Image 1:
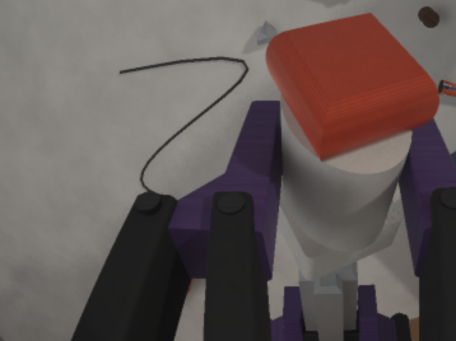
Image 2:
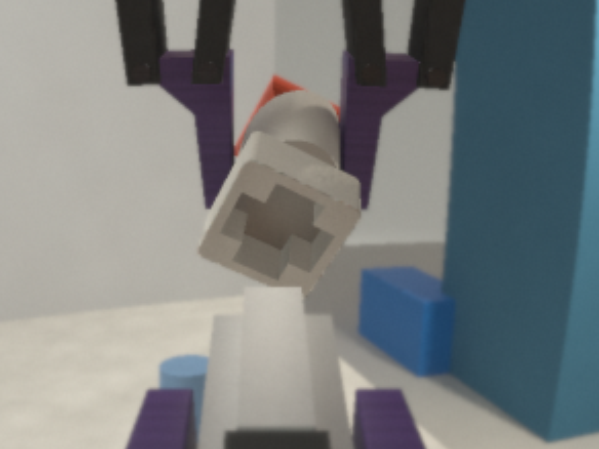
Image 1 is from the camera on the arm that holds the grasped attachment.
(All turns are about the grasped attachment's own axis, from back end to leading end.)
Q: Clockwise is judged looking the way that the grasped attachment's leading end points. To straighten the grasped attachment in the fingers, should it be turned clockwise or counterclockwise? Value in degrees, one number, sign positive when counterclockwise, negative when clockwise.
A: -26
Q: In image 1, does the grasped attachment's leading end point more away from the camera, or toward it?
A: Away
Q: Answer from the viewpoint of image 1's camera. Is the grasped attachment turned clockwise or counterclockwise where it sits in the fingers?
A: Counterclockwise
